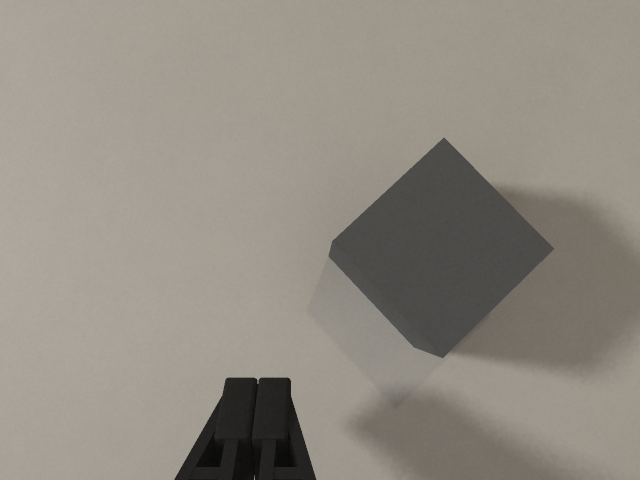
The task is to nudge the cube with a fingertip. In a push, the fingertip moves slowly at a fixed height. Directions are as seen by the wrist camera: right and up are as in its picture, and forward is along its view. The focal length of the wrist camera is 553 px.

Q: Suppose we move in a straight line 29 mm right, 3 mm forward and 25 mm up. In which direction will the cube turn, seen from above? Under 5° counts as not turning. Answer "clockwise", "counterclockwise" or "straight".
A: straight
